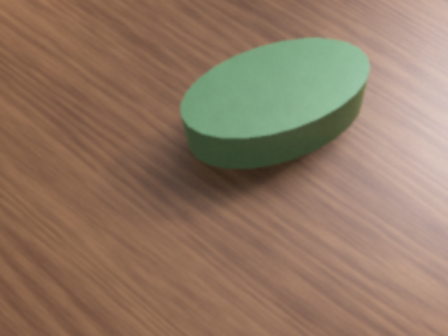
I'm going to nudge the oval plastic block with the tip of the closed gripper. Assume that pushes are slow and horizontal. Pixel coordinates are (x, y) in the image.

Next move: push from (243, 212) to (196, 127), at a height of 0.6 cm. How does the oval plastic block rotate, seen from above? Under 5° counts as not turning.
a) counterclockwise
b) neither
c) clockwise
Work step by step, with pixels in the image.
In the image, it goes mostly up.
The center of mass is at (276, 103). Projected to the push's height, it's at (276, 113).
The push's line passes left of the center of mass.
Pushing up, left of the center of mass, turns it clockwise.
Answer: c
